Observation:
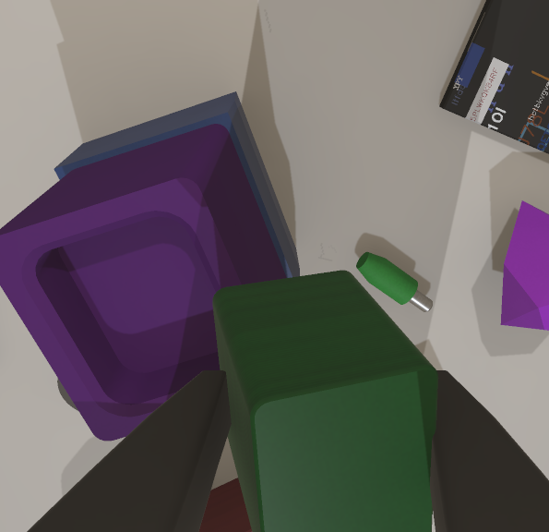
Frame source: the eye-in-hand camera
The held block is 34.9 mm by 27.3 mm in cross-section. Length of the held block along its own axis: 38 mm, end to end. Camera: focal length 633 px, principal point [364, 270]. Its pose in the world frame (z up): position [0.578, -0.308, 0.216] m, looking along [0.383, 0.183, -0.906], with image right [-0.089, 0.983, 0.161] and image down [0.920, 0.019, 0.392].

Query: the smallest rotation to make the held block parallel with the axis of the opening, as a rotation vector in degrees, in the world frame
[15, 3, 0]
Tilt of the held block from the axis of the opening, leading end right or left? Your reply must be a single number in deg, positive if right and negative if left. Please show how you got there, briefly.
Leading end at [289, 358]
30 mm back along its center line: [335, 450]
If it were straight, that would be at [284, 463]
The difference has a component of 45.6 px right
At about 6.3 px/mm, that's 45.6 / 6.3 = 7.2 mm
Its tail end leans asin(7.2 / 30) = 14° that way, so its leading end points left
Final answer: -14
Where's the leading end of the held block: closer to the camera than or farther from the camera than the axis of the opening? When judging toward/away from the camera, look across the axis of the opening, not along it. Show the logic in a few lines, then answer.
Leading end at [289, 358], opening at [142, 321]
Gap along the axis ≈ 17.8 mm
Pushed straight in, it lands at [291, 314]
Its miss has a component of 41.3 px closer to the camera
Scale that way ≈ 3.94 px/mm
Offset = 41.3 / 3.94 = 10.5 mm
Final answer: closer
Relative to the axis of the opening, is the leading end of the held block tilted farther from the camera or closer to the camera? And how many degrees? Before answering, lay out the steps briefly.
Leading end at [289, 358]
30 mm back along its center line: [335, 450]
If it were straight, that would be at [284, 463]
The difference has a component of 18.2 px closer to the camera
At about 5.2 px/mm, that's 18.2 / 5.2 = 3.5 mm
Its tail end leans asin(3.5 / 30) = 7° that way, so its leading end points farther from the camera
Final answer: farther, 7 degrees
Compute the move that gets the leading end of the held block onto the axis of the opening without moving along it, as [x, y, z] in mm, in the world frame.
[3.2, -32.5, -2.7]
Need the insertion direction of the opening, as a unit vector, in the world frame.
[-0.03, 0.08, -1.00]
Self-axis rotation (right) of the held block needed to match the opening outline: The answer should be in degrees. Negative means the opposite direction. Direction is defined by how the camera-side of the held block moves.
-17
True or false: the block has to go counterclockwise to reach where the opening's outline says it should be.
True.
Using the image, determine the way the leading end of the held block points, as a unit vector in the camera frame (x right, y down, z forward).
[-0.34, -0.36, 0.87]
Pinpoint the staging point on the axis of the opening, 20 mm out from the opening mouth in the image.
[117, 372]
